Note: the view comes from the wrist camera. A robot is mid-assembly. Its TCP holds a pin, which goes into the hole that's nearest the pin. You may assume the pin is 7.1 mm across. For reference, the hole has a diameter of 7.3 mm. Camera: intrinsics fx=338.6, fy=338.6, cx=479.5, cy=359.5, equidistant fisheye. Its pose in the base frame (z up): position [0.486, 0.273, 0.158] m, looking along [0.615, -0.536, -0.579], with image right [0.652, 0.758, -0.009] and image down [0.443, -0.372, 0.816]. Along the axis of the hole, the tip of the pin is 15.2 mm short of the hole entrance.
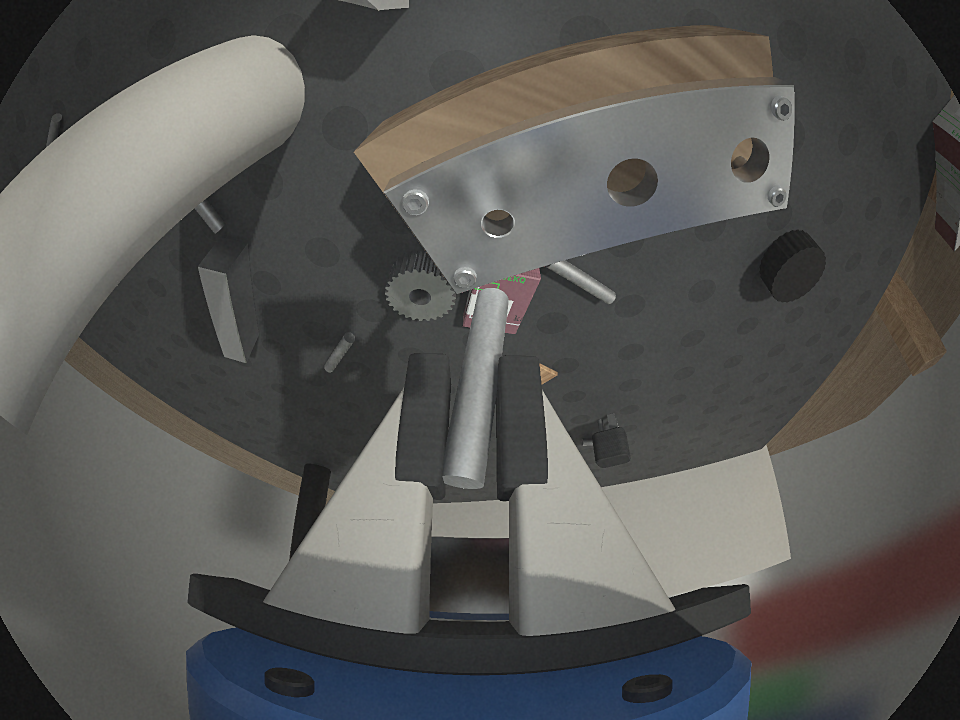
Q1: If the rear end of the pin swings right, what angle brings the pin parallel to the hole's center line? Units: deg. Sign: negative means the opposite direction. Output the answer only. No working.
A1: 8
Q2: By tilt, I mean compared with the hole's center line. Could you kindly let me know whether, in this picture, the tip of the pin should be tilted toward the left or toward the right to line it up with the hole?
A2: The tip should be tilted toward the left.
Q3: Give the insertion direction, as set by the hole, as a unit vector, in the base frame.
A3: [0.00, 0.00, -1.00]
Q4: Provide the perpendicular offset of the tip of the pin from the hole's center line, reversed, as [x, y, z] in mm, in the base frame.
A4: [-7.0, 7.7, 0.0]
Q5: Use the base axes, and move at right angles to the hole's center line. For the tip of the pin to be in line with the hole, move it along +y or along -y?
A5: +y
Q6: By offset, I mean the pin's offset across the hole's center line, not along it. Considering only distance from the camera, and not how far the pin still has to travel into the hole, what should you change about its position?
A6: Move it closer to the camera
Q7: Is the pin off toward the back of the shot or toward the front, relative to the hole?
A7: Toward the back
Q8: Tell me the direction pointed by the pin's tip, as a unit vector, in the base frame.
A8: [0.09, 0.10, -0.99]
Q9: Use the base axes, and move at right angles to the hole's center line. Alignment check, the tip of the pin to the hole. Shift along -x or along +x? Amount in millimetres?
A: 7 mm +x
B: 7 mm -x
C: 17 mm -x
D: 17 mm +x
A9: B
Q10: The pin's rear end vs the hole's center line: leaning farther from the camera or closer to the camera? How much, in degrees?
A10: closer, 1°
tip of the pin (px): (492, 299)
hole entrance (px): (498, 223)
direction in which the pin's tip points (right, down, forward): [0.14, -0.80, 0.58]
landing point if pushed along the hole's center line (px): (491, 258)
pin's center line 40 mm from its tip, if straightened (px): (495, 483)
